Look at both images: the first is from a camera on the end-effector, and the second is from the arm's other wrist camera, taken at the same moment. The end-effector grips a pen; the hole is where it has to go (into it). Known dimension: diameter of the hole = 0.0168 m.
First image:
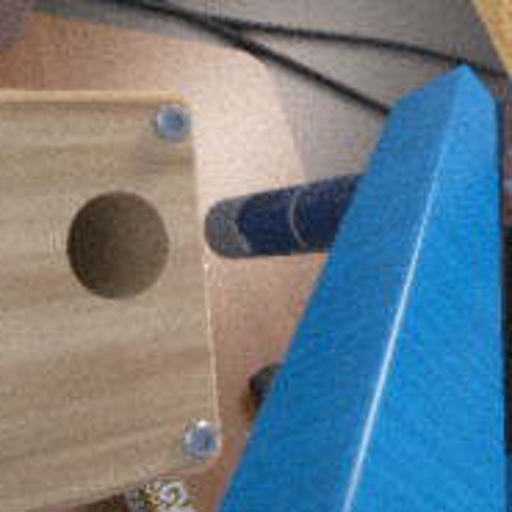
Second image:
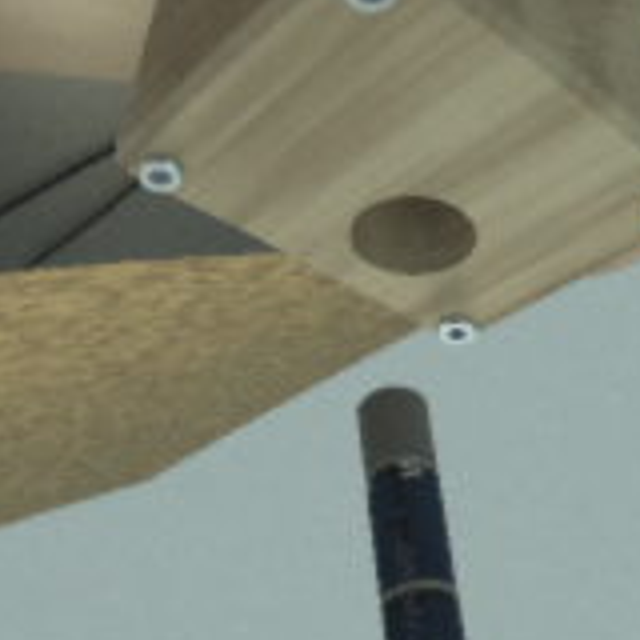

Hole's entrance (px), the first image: x=119, y=245
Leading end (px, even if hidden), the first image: x=229, y=229
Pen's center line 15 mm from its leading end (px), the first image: x=277, y=222
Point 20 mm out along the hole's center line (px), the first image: x=191, y=241
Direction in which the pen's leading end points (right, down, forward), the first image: [-0.60, 0.08, 0.79]
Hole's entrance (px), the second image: x=413, y=237
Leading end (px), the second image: x=391, y=402
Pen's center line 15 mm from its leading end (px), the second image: x=405, y=504
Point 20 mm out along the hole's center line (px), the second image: x=409, y=365
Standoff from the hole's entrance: 22.9 mm
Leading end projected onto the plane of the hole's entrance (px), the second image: x=396, y=256
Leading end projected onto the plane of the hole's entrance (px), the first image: x=145, y=234
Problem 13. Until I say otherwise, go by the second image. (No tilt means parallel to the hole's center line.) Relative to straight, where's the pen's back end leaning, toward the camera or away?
It's leaning toward the camera.
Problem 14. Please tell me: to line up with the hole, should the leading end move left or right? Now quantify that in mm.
2.0 mm right
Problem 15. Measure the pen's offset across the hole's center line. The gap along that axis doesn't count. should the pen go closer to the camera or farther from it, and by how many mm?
closer to the camera, 4.3 mm
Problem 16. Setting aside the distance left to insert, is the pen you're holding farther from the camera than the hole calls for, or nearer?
Farther
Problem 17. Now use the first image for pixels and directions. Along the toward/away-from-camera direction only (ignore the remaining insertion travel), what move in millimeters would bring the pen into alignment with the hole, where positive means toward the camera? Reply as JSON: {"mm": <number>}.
{"mm": 4.5}
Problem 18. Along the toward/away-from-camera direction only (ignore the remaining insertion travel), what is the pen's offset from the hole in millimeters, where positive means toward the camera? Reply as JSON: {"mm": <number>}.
{"mm": -4.5}
